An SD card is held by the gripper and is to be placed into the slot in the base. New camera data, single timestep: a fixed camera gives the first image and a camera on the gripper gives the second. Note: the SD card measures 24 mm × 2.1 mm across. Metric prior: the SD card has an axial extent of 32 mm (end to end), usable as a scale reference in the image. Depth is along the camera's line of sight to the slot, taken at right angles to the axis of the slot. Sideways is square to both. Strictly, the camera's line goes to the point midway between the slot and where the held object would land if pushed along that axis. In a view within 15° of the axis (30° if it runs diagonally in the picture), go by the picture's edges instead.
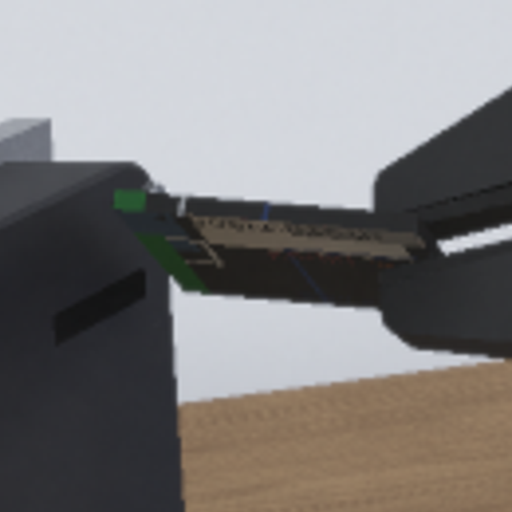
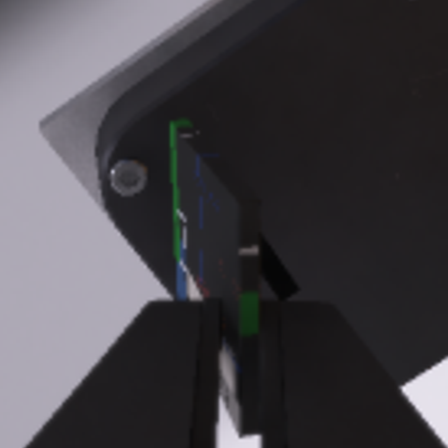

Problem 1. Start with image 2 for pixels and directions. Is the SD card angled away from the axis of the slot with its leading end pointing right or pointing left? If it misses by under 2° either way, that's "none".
Left
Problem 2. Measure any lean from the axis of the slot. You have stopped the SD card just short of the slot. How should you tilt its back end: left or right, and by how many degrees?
Left, 4°
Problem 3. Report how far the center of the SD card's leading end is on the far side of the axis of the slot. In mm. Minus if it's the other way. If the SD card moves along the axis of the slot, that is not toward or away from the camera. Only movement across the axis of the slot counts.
-6.4
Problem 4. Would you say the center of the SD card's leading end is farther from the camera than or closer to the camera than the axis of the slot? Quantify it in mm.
Closer, 6.4 mm
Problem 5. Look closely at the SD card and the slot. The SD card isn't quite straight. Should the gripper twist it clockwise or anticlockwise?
anticlockwise
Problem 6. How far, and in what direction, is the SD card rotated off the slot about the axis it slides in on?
32 degrees clockwise
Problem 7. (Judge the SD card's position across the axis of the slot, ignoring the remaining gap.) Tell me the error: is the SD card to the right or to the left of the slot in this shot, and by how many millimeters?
To the left, 6.5 millimeters
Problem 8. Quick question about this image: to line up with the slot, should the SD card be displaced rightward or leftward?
It should be displaced rightward.
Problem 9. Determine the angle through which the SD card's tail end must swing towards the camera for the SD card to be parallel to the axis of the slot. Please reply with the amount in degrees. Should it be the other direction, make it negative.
0
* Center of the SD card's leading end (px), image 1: (149, 242)
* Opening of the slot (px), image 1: (100, 305)
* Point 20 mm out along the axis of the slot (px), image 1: (285, 309)
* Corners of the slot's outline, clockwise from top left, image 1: (53, 315), (144, 266), (146, 296), (55, 347)
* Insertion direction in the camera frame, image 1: [-0.89, 0.00, 0.46]
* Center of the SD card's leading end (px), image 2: (181, 215)
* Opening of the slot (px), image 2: (243, 228)
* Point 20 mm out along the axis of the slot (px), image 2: (279, 295)
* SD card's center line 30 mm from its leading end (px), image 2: (244, 317)
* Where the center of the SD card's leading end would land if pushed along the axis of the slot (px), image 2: (179, 208)
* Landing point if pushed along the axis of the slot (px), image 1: (124, 242)
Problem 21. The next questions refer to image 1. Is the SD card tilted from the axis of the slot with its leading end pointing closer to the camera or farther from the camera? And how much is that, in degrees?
Closer, 1°
